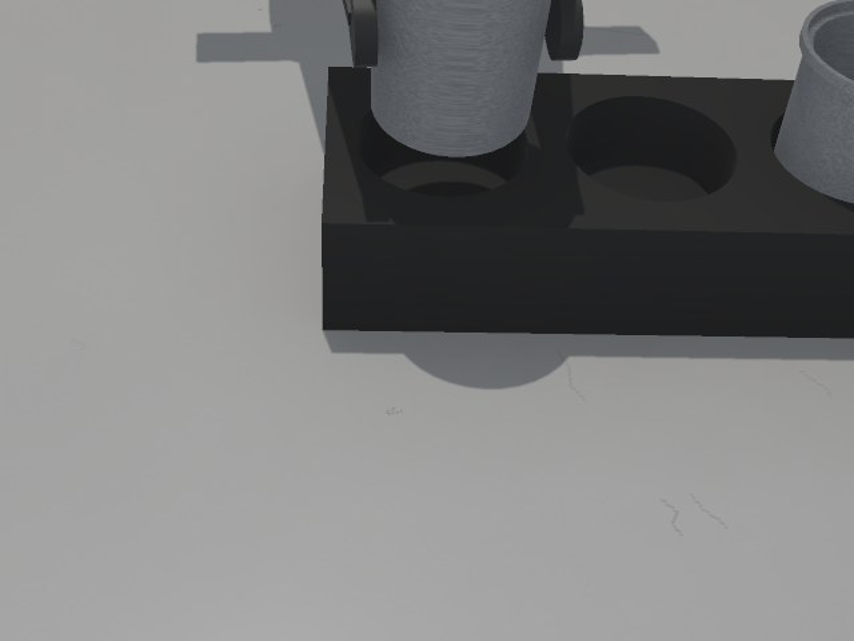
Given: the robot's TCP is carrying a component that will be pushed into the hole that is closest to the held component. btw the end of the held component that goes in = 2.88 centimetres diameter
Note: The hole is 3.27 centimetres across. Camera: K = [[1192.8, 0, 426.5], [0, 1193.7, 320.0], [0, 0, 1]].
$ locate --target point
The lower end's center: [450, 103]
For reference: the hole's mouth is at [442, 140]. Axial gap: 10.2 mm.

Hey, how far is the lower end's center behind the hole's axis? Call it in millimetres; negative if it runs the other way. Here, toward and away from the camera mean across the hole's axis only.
-2.4
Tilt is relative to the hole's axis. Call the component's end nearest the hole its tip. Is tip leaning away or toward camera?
away
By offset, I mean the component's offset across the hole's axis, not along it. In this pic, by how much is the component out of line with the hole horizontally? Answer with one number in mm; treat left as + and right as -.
-0.9 mm
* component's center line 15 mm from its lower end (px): [457, 34]
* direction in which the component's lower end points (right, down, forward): [-0.06, 0.65, 0.75]
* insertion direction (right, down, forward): [-0.06, 0.70, 0.71]
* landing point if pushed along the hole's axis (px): [446, 149]
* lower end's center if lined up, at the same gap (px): [445, 95]
